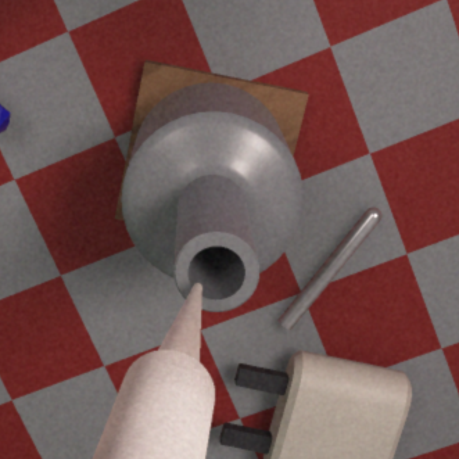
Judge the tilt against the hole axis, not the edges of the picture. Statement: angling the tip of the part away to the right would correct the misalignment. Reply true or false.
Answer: false
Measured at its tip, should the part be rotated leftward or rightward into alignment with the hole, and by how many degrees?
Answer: Leftward, 5°
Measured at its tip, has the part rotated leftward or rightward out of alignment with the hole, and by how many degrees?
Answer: Rightward, 5°
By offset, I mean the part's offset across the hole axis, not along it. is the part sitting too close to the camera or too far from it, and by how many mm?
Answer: too far from the camera, 2.2 mm
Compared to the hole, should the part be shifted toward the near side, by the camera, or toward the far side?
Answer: Toward the near side, 2.2 mm.
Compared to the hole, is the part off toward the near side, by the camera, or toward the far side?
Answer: Toward the far side, 2.2 mm.
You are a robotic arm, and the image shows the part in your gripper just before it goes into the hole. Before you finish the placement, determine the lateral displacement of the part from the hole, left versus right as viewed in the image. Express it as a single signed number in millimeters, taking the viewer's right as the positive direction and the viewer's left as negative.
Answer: -3.8 mm
